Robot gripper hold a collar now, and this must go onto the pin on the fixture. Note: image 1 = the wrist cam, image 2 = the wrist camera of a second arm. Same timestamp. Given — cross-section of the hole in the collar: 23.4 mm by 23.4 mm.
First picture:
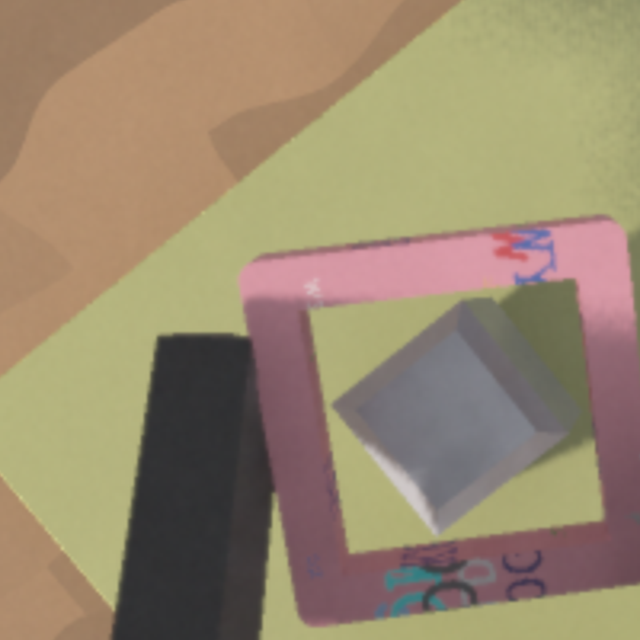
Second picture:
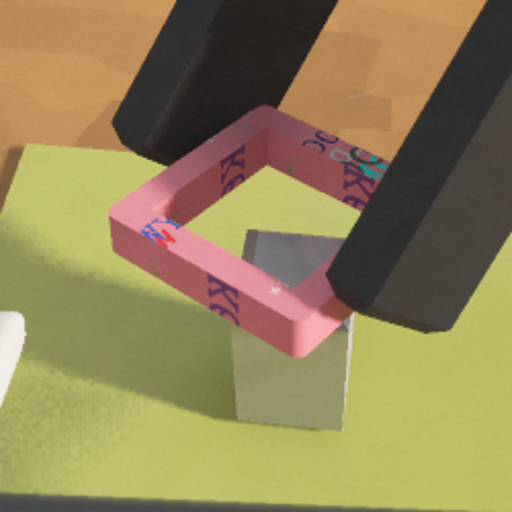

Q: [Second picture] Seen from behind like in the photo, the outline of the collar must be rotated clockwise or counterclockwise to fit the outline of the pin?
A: counterclockwise
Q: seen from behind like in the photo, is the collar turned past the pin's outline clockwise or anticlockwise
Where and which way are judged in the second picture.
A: clockwise
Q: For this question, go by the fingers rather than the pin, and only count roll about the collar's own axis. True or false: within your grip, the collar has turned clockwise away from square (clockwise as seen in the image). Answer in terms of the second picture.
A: False
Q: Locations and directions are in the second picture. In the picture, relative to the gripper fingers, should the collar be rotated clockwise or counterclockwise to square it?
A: It should be rotated clockwise.
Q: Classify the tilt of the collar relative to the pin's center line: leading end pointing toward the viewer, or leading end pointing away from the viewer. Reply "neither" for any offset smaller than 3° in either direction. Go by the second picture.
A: Toward
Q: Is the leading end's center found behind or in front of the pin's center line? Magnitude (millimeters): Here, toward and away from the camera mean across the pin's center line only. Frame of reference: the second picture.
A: 0.5 mm behind
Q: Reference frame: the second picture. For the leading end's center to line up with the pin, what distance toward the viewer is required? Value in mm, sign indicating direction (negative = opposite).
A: 0.5
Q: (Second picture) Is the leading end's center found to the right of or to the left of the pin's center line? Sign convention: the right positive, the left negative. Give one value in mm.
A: -2.3
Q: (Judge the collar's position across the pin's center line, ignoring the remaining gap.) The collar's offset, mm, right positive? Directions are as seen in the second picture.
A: -2.3 mm
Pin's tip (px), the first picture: (446, 421)
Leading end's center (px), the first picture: (459, 413)
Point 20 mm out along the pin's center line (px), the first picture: (412, 443)
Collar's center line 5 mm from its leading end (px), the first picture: (458, 425)
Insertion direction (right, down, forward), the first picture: [0.00, -0.13, 0.99]
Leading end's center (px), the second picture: (279, 239)
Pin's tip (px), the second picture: (296, 269)
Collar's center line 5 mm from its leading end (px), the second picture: (279, 210)
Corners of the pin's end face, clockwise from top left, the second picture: (258, 231), (344, 239), (335, 309), (246, 300)
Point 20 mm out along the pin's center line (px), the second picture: (296, 169)
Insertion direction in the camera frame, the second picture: [0.02, 0.61, 0.79]
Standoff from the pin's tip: 5.7 mm
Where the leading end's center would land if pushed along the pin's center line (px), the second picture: (279, 266)
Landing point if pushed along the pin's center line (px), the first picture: (467, 407)
